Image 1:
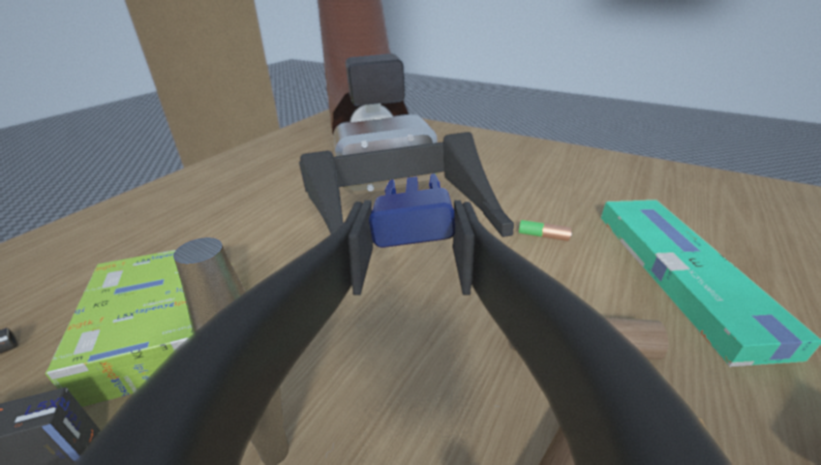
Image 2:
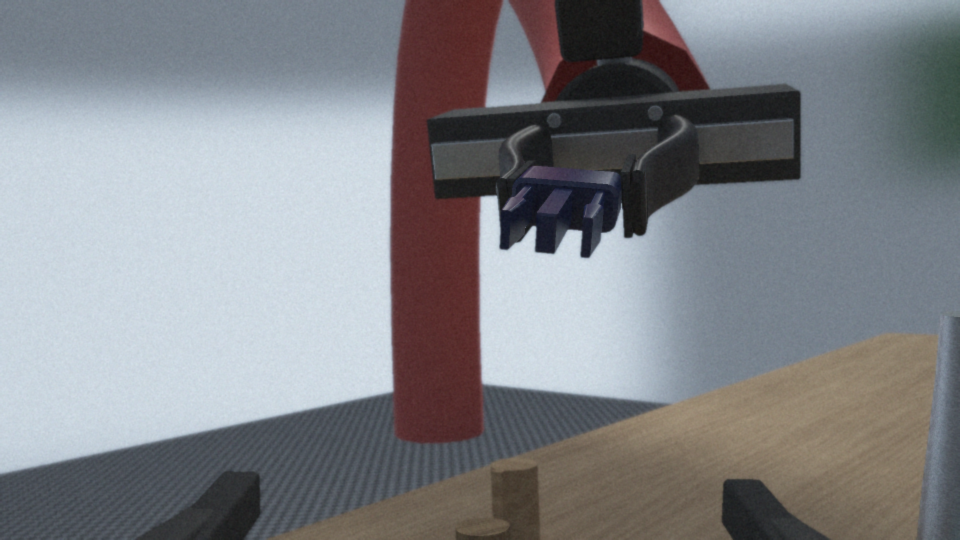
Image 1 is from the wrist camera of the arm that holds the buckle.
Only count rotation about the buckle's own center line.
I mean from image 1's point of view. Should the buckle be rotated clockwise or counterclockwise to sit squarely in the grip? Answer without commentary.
clockwise
